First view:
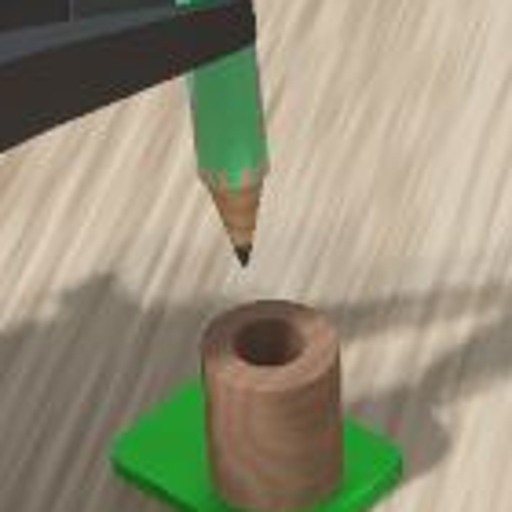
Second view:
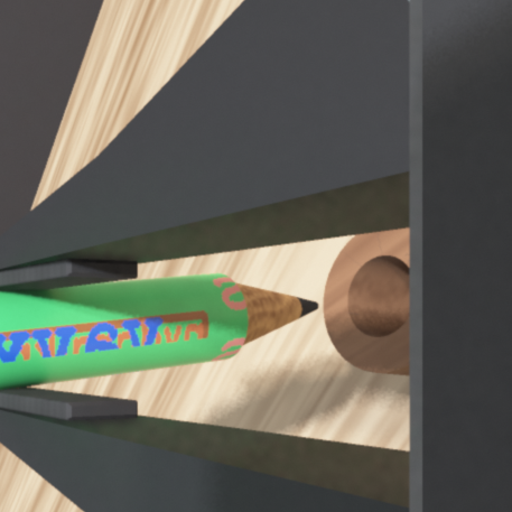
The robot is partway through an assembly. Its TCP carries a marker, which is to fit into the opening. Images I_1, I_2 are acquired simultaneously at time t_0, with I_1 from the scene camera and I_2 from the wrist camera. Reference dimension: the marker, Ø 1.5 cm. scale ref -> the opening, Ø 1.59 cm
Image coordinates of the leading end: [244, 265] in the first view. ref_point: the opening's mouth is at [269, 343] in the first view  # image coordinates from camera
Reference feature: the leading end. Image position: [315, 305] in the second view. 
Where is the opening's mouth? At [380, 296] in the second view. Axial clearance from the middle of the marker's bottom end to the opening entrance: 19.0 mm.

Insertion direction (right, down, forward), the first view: [0.04, 0.85, 0.53]
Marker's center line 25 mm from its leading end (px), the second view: [202, 318]
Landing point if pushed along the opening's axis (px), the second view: [393, 315]

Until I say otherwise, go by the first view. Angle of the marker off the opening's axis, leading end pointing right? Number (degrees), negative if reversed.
3.2

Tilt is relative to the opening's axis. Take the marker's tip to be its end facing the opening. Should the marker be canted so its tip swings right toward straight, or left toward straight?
Left
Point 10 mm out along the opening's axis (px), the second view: [340, 290]

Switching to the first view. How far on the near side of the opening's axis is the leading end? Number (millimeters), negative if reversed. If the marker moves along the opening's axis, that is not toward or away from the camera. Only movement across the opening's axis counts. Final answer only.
-3

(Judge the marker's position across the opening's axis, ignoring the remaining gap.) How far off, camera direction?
3 mm too far from the camera.

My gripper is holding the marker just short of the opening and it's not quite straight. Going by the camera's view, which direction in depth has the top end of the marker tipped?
Away from the camera
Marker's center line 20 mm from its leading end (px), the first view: [234, 179]
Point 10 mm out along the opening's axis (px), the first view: [268, 306]
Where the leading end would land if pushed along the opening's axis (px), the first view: [248, 336]
